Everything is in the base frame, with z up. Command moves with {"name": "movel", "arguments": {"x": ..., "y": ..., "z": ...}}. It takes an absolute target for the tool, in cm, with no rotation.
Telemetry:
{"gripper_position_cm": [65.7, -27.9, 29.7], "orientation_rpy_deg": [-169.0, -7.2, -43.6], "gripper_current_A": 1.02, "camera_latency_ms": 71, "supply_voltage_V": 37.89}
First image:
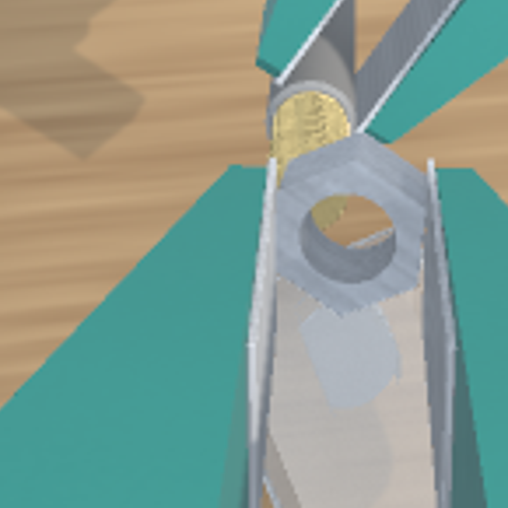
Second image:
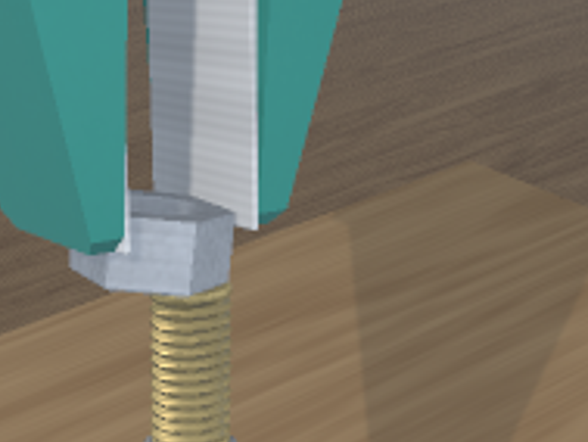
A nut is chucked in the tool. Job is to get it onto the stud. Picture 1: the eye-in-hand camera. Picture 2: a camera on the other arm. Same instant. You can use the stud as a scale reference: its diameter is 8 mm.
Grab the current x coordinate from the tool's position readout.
65.7
